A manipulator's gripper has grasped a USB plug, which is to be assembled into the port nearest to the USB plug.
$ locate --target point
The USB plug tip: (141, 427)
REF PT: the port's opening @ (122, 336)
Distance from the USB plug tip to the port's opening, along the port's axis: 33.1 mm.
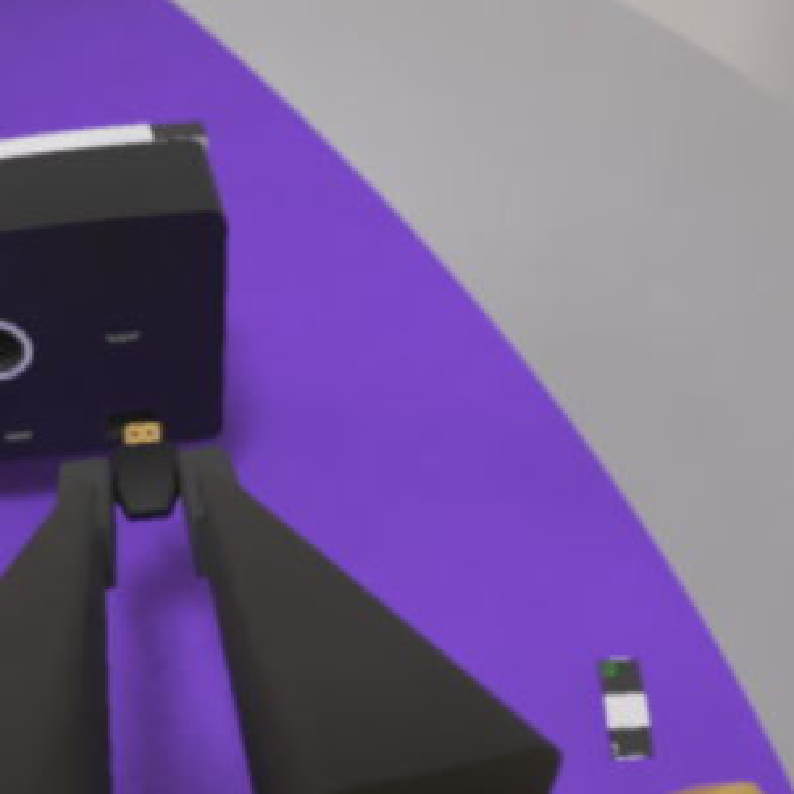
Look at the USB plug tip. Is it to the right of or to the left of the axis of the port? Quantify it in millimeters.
right, 2.9 mm
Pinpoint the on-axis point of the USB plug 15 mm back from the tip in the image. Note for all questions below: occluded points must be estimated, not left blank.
(145, 475)
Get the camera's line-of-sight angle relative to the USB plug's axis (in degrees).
47°
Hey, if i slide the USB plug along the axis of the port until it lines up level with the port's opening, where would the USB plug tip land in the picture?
(133, 335)
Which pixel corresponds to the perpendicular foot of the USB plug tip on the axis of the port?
(129, 428)
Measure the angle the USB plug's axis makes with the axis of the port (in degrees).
2°
